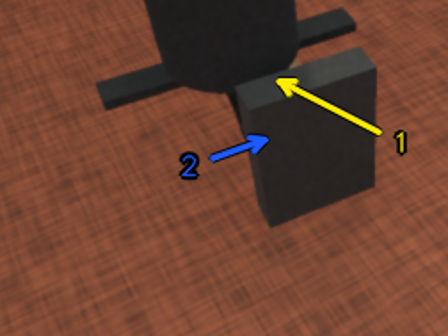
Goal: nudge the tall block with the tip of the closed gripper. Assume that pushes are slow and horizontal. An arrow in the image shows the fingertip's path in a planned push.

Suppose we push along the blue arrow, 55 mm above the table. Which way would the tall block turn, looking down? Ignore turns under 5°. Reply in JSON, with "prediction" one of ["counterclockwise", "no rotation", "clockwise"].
{"prediction": "no rotation"}
